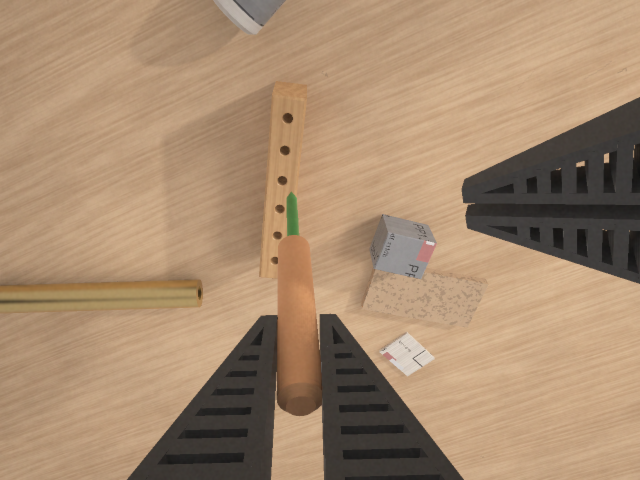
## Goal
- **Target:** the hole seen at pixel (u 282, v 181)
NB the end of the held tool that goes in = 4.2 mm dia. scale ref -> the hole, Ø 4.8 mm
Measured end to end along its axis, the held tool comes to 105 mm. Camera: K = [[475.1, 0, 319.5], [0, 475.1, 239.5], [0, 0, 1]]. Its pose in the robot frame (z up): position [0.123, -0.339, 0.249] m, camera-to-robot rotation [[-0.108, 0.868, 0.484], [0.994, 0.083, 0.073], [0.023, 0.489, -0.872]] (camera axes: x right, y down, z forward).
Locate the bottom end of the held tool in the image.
(291, 192)
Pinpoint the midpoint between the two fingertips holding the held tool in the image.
(298, 323)
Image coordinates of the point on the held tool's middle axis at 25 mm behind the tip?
(292, 223)
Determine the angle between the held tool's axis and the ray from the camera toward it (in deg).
26.1
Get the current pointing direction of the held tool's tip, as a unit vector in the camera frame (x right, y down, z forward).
[-0.07, -0.53, 0.85]
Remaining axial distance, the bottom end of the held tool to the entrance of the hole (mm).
40.9 mm
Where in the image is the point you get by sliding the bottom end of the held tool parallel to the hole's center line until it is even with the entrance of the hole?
(293, 157)
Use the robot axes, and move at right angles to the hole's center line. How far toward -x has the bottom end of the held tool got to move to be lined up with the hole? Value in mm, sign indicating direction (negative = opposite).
-12.4
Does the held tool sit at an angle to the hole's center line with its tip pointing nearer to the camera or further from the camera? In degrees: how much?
2.2° nearer
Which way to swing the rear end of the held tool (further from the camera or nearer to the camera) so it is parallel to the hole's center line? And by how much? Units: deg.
2.2° nearer
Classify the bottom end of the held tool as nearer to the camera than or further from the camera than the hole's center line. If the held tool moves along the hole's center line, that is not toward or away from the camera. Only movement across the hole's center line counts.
Nearer
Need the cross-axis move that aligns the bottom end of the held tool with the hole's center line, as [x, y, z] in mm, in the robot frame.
[12.4, -4.7, 0.0]
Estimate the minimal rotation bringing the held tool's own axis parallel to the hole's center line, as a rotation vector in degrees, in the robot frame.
[3, -2, 0]
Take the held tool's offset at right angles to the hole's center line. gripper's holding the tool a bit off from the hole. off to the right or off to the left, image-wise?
to the right
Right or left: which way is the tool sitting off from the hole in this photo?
right
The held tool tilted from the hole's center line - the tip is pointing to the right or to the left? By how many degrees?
3.0° left
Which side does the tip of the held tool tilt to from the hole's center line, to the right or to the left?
Left
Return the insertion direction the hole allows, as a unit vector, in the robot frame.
[0.00, 0.00, -1.00]
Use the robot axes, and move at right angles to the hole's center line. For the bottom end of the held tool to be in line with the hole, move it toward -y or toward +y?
-y
